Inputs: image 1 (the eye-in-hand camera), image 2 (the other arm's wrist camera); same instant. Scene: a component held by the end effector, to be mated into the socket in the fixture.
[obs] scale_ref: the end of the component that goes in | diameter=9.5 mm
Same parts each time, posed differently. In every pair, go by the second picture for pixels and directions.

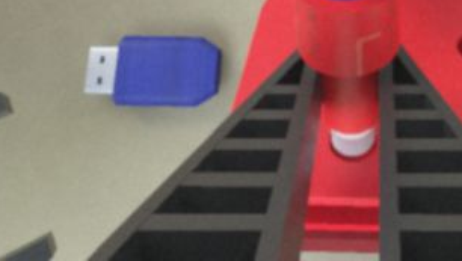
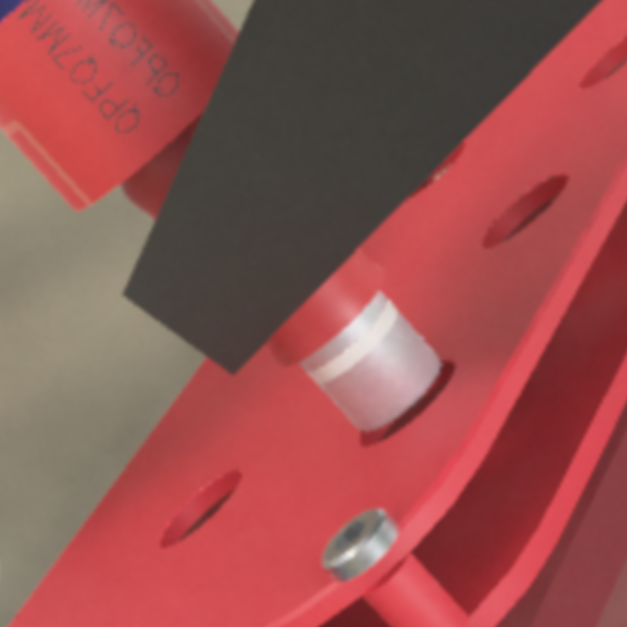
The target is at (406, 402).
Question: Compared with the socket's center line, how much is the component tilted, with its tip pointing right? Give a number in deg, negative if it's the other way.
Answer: 0

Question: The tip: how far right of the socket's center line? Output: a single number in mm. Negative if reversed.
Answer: 0.0

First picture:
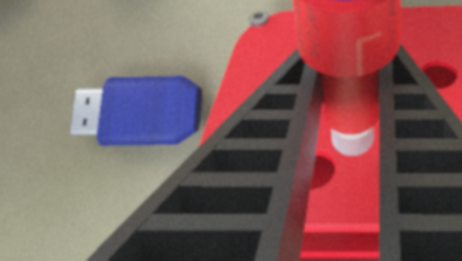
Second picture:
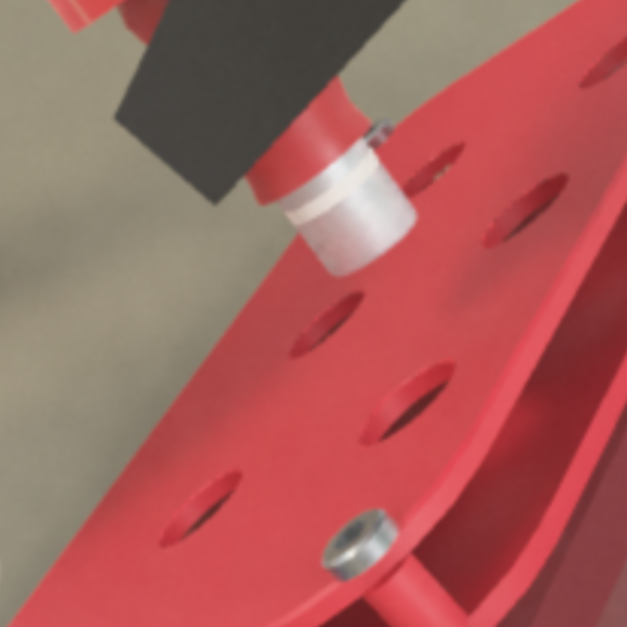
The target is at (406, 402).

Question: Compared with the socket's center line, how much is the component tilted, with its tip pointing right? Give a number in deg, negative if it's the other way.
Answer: -5

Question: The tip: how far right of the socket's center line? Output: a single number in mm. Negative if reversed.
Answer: 7.1

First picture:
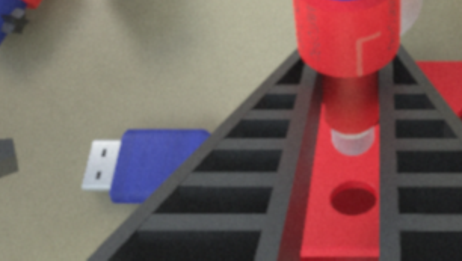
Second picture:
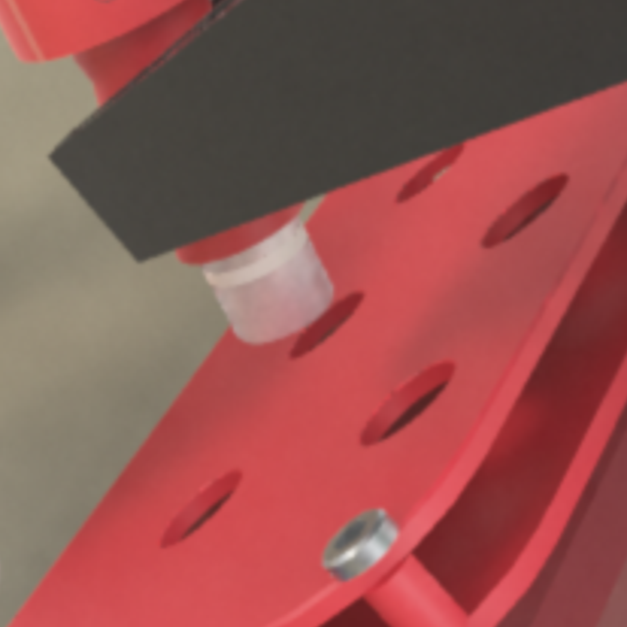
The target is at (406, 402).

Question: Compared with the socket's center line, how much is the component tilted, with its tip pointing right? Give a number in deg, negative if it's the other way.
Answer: -14

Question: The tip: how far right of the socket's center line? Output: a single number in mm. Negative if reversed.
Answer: -2.7

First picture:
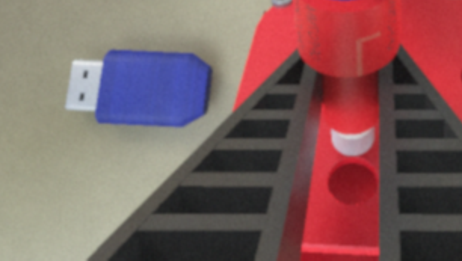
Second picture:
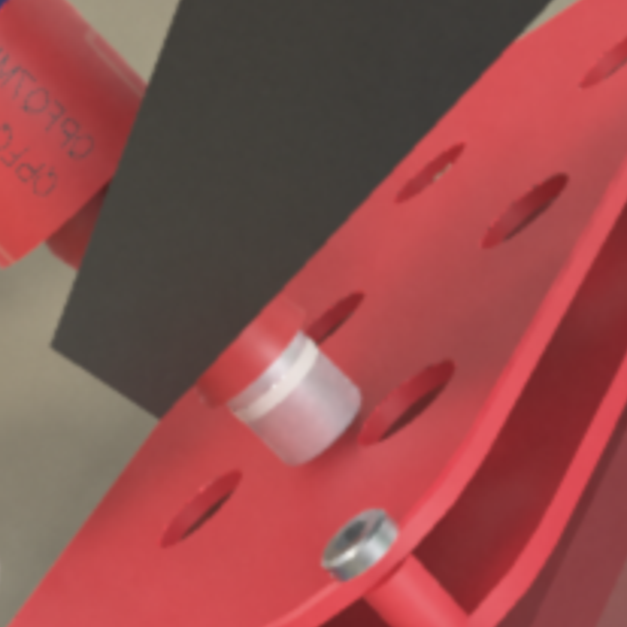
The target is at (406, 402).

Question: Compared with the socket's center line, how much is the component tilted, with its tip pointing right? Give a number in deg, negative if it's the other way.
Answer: 2

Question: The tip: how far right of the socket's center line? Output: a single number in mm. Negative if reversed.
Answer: -7.1
